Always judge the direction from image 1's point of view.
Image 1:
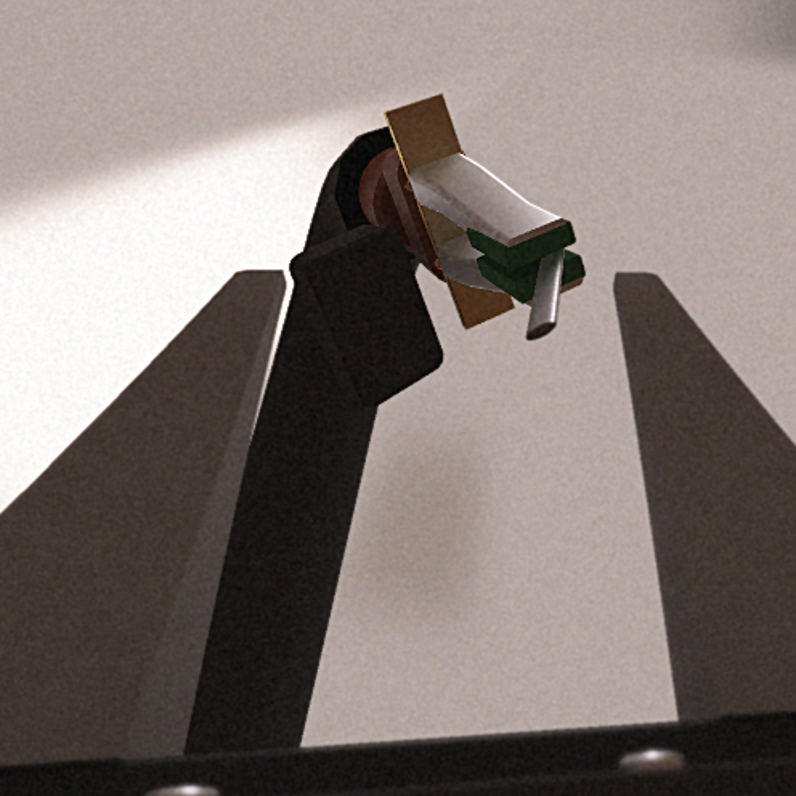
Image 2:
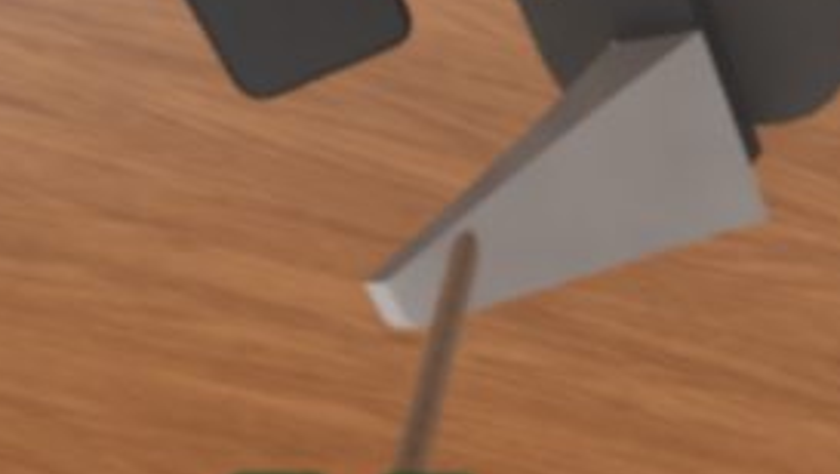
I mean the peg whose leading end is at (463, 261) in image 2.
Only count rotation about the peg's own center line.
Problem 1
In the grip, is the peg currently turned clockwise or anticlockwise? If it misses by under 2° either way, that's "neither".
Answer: anticlockwise
